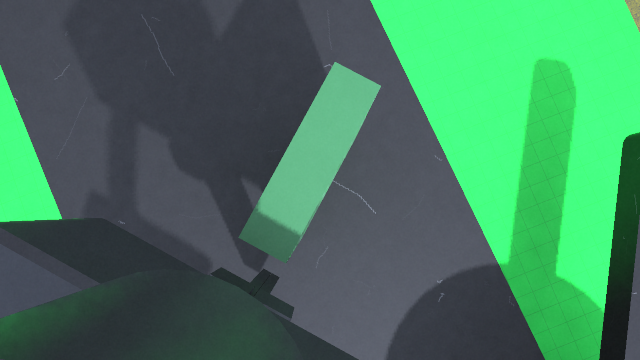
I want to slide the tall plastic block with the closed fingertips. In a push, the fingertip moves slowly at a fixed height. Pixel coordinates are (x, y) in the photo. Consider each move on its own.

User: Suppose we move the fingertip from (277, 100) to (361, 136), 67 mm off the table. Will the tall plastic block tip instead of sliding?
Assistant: Yes.

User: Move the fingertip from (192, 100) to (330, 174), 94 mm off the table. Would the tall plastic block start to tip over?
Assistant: Yes.
